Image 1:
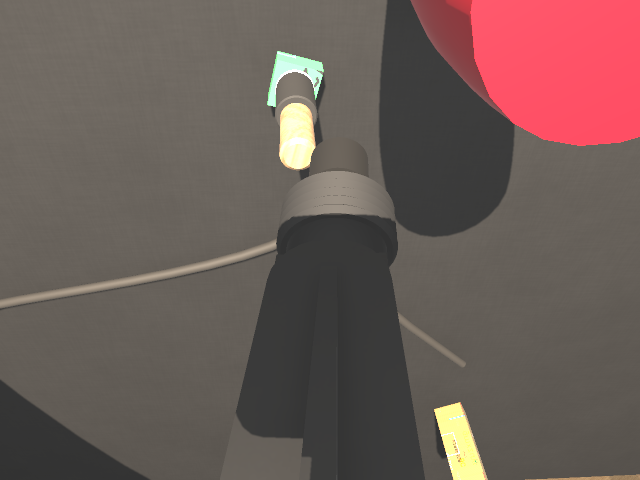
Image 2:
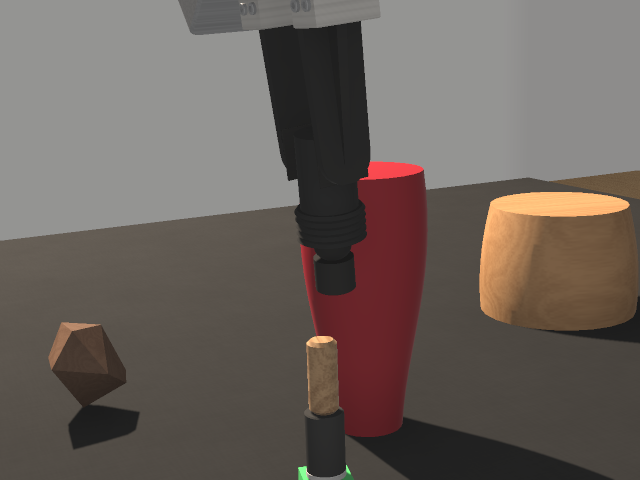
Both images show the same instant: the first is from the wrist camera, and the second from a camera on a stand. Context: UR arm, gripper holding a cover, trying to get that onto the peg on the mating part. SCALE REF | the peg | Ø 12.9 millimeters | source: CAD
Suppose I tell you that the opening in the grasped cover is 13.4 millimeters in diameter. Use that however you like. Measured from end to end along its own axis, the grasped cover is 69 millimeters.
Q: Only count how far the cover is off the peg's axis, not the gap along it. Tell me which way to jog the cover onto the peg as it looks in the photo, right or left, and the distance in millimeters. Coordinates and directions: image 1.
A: Left, 13.0 millimeters

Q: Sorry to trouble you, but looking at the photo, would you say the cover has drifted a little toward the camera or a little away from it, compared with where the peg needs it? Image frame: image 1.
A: toward

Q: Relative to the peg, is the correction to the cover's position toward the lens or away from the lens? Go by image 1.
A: Away from the lens

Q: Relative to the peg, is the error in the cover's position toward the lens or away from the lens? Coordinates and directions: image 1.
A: Toward the lens

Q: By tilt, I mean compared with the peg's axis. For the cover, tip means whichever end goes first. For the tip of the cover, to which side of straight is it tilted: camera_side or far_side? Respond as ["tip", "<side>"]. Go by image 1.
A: ["tip", "camera_side"]

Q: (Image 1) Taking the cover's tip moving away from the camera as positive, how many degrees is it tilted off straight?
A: -6°

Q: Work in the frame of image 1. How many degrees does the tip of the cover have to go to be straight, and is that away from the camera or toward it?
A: 6°, away from the camera

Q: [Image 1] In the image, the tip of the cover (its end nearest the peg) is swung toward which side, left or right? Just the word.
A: right

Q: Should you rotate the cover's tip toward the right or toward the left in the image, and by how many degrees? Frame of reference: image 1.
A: Toward the left, 7°

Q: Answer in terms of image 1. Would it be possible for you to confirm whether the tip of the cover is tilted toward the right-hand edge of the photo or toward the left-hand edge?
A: It is tilted toward the right-hand edge.
